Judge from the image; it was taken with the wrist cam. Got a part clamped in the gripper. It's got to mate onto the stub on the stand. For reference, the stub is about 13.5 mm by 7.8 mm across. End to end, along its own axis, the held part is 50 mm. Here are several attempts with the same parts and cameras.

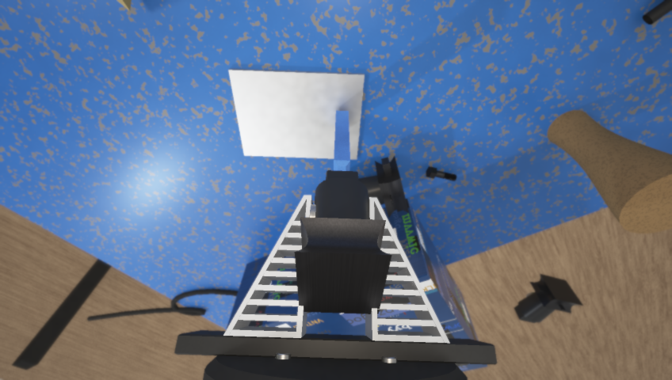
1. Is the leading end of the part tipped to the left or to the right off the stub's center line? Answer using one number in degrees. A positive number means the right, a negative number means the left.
0
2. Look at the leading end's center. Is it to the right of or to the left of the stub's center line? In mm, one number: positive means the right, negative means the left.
0.0
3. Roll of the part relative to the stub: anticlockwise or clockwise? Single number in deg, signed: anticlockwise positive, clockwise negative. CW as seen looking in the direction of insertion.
0
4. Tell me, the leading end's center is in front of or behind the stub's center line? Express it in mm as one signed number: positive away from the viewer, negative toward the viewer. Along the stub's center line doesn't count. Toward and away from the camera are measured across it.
0.0
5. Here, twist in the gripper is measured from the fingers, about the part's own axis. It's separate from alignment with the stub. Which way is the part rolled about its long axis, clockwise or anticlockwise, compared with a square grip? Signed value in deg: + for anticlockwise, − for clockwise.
0

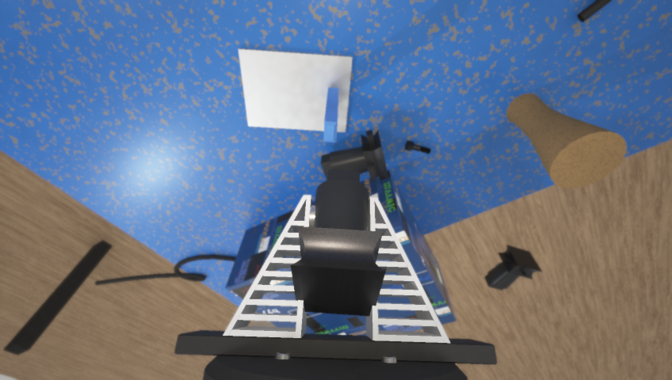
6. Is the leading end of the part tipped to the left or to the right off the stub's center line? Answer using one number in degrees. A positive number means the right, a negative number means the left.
2
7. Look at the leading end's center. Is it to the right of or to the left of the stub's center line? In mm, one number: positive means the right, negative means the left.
7.3
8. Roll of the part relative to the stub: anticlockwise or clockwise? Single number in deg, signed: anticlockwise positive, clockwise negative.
2
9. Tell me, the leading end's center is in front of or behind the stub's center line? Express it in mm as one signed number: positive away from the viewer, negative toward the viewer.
-1.6
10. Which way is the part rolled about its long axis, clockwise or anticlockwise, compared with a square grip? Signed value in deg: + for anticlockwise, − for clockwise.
0

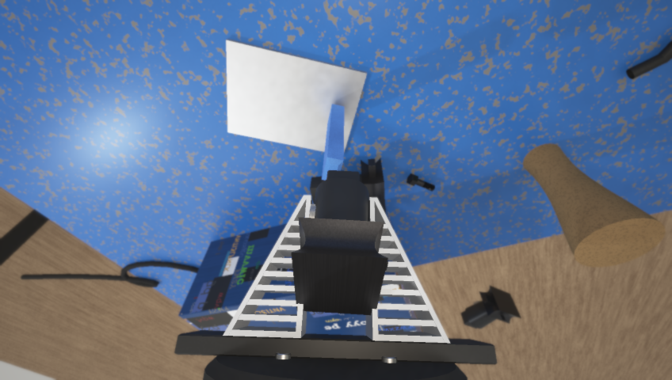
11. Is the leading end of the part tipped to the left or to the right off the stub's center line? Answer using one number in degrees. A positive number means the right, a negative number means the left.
1
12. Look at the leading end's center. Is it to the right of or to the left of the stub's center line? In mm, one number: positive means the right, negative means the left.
4.9
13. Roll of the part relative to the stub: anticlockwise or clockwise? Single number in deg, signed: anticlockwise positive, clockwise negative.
11
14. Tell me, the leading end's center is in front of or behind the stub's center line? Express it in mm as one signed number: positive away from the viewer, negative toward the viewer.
1.0
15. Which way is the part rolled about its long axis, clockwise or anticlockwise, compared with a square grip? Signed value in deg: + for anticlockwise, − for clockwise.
0

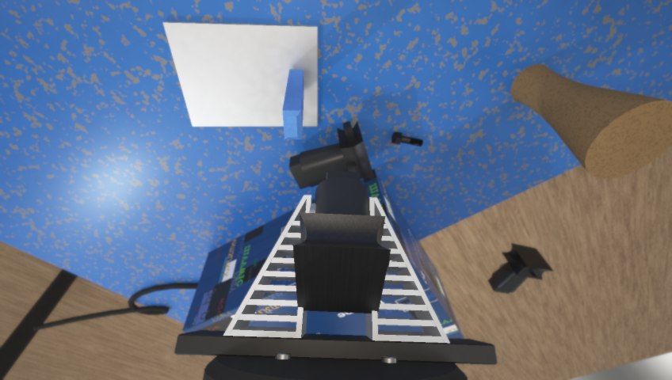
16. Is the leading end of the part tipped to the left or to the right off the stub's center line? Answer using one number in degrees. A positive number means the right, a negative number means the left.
6
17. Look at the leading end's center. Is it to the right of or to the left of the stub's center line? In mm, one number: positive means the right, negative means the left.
20.3
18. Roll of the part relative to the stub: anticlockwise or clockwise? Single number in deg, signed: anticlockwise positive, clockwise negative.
0
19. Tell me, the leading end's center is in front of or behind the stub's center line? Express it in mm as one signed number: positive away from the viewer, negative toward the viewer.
24.6
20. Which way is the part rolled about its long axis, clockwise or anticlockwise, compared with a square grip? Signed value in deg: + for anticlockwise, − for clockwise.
0

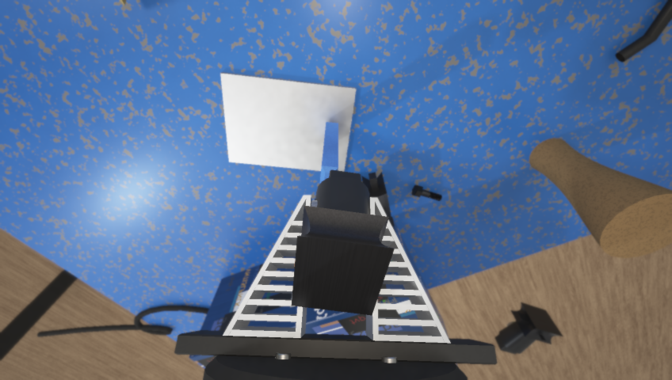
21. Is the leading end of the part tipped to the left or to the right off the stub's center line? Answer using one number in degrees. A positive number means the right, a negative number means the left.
2
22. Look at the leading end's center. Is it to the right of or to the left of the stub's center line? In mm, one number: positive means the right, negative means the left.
6.5
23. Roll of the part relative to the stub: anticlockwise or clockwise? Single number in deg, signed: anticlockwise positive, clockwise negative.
-1
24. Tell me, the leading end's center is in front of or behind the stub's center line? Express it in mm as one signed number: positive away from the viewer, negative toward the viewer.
0.6
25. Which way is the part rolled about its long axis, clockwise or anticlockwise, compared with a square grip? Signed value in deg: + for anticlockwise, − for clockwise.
-6

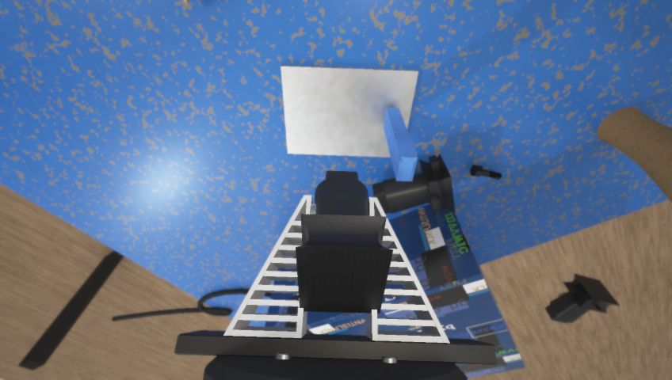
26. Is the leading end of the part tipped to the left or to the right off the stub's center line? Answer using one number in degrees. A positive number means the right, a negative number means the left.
-1
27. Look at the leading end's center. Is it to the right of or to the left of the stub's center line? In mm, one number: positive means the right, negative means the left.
-30.8
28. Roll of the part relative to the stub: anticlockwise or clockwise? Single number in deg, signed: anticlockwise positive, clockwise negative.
0
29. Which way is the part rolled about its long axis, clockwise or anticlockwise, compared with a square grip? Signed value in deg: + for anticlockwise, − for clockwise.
0

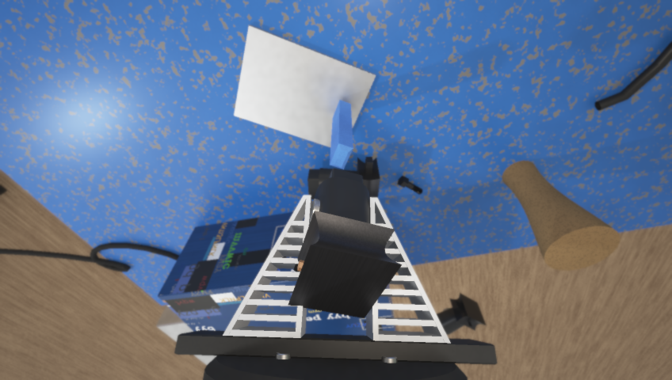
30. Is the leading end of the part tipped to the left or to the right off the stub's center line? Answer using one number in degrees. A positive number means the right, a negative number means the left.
0
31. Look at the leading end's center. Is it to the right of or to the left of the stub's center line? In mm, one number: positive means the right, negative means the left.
0.1
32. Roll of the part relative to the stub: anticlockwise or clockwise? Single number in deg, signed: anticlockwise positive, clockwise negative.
3
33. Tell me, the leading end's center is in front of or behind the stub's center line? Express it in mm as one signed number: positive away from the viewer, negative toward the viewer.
1.7
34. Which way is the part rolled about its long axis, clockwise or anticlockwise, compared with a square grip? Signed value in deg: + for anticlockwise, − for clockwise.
-15

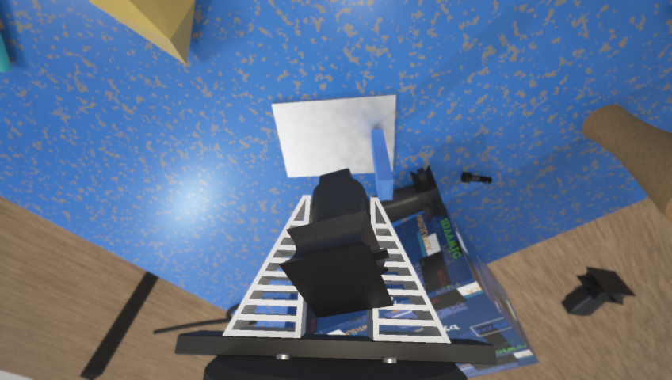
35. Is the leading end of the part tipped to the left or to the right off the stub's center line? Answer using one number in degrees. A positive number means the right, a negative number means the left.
-1
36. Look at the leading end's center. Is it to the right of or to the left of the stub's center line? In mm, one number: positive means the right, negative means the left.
-21.3
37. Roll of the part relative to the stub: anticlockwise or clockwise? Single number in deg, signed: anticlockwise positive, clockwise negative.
14
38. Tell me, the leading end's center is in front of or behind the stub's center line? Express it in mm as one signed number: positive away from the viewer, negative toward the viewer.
-17.5
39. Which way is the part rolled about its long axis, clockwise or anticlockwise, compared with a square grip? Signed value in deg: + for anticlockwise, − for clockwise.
21
